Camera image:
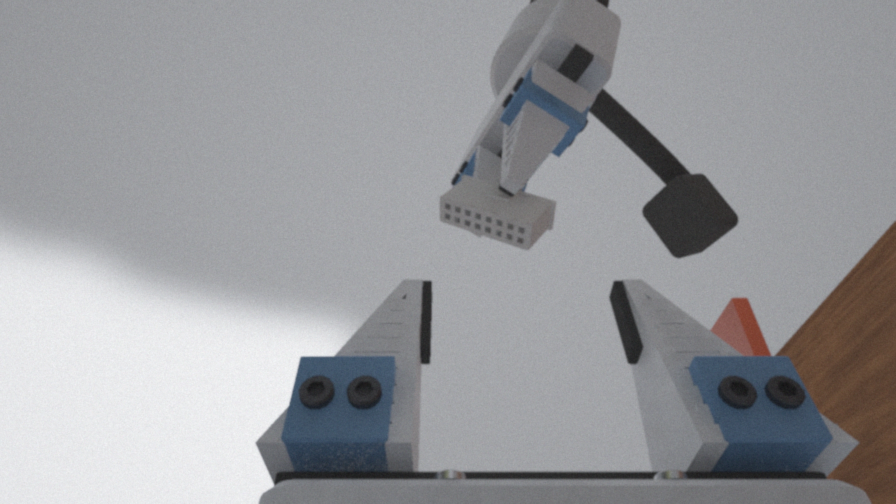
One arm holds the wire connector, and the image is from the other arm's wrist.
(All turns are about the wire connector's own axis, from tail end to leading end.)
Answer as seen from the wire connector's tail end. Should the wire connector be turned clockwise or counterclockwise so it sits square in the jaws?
counterclockwise

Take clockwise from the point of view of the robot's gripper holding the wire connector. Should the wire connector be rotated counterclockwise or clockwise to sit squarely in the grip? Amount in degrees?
counterclockwise, 29 degrees

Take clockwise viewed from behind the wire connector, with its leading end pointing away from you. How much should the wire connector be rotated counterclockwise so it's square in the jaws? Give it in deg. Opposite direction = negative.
+29

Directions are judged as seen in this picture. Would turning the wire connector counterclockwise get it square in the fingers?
no
